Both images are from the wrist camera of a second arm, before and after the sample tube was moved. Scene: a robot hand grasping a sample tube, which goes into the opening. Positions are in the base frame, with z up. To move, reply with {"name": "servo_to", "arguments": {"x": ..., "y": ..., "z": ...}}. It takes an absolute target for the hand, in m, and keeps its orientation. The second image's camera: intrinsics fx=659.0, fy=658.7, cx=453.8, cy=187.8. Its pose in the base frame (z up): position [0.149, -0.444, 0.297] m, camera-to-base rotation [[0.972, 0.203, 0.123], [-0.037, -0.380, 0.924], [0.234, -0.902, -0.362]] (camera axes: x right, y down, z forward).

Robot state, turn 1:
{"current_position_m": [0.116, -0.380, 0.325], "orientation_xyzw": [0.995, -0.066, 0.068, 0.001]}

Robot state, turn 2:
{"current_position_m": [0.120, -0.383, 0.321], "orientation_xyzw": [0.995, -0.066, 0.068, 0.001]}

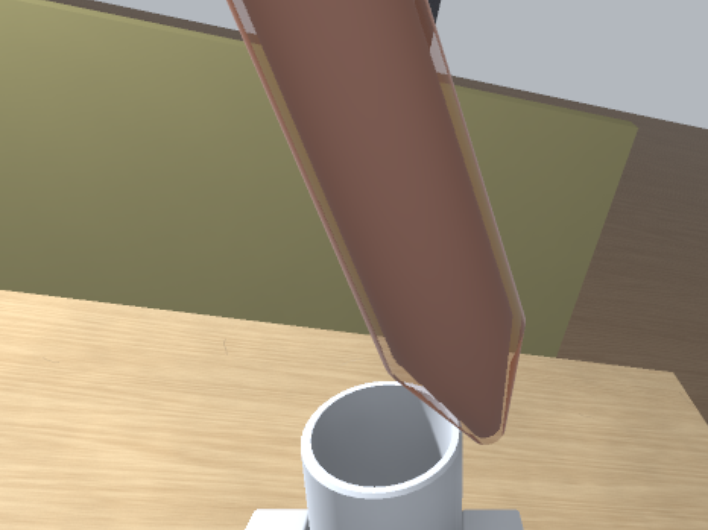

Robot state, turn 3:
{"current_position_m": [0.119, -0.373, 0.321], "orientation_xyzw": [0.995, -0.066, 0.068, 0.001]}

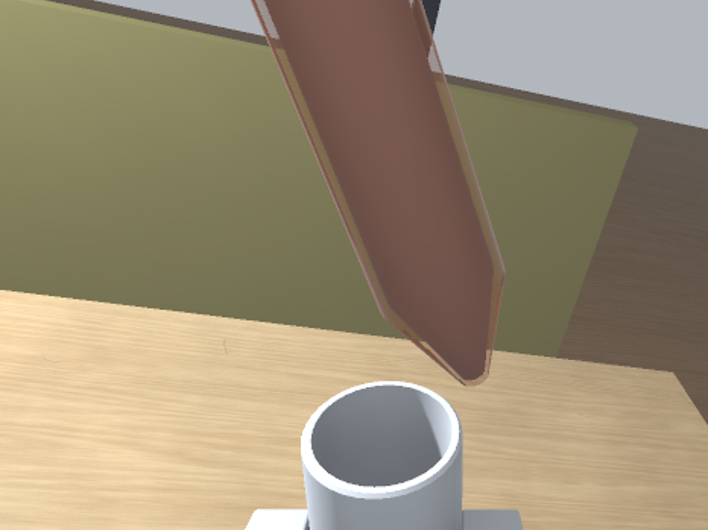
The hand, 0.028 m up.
{"name": "servo_to", "arguments": {"x": 0.119, "y": -0.373, "z": 0.349}}
